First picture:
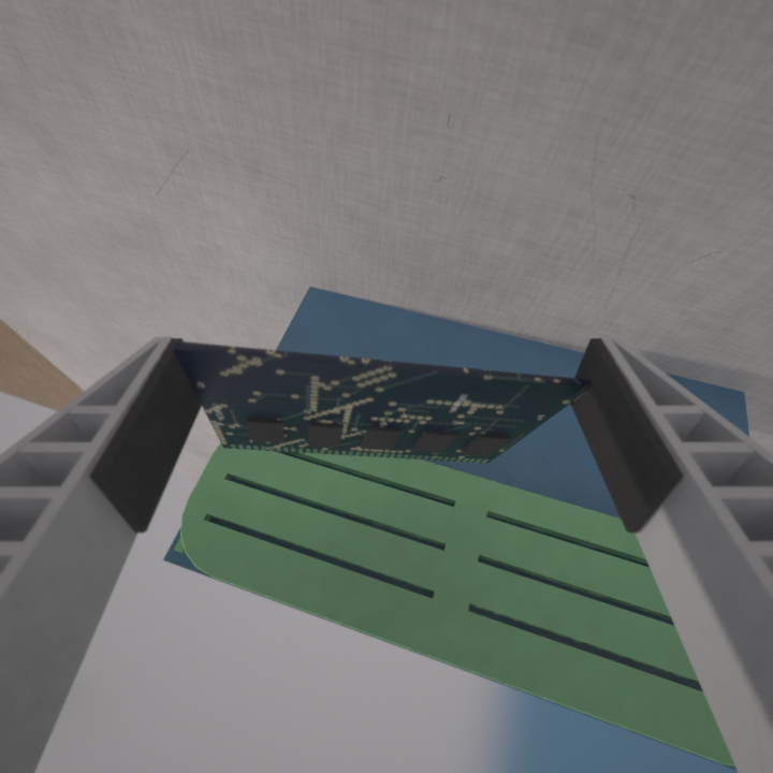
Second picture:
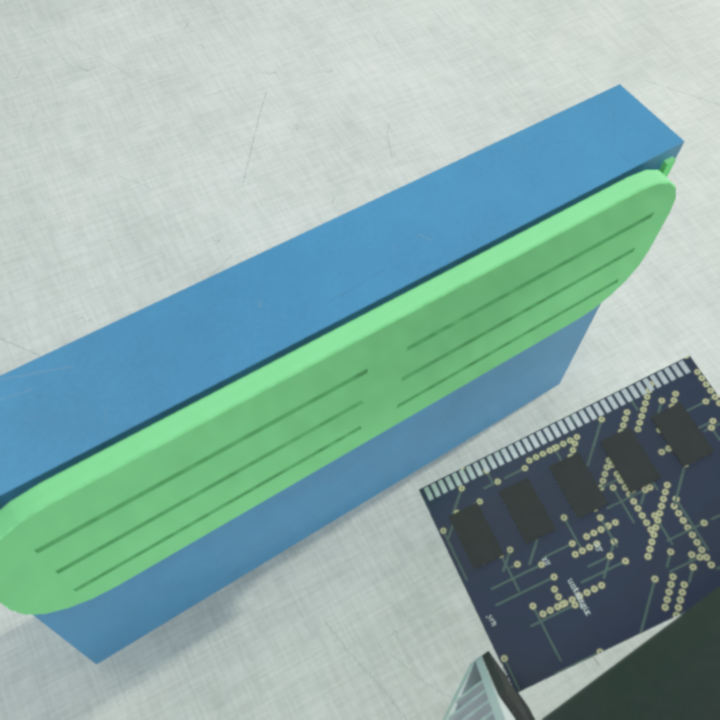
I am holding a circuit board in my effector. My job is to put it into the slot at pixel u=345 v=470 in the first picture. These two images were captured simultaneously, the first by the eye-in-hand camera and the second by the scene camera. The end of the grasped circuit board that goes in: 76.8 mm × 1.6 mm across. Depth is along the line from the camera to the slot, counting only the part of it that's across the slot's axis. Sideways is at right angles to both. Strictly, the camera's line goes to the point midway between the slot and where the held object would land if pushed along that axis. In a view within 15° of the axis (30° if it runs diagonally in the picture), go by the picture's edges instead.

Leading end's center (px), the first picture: (362, 453)
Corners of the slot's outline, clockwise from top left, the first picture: (249, 437), (452, 499), (451, 506), (246, 442)
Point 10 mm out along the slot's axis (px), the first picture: (343, 460)
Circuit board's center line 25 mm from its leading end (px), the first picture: (375, 422)
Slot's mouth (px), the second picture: (513, 340)
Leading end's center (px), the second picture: (553, 423)
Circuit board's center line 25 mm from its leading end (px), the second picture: (603, 510)
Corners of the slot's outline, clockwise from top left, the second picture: (400, 402), (616, 279), (614, 284), (400, 406)
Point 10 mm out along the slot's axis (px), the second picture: (536, 367)
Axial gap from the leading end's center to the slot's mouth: 25.7 mm
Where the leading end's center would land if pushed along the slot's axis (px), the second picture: (491, 350)
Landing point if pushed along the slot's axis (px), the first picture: (366, 480)
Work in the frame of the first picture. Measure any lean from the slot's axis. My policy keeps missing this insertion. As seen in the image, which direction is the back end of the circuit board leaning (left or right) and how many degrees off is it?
Right, 9 degrees
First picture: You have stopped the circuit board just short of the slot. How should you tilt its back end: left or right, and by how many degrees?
Left, 9°
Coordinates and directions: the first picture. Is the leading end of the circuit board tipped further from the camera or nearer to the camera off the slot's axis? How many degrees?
Further, 5°
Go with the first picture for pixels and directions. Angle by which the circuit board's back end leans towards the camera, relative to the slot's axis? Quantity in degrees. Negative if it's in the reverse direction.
5
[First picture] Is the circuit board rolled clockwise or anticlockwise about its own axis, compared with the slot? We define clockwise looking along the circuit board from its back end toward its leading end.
Anticlockwise
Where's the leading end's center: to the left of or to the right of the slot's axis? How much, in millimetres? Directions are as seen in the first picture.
Right, 6.1 mm
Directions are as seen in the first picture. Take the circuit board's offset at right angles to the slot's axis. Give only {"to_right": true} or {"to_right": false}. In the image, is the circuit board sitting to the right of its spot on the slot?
{"to_right": true}
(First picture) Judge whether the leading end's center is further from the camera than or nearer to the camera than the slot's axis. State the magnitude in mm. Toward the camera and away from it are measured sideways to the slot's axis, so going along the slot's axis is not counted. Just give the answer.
Nearer, 5.2 mm
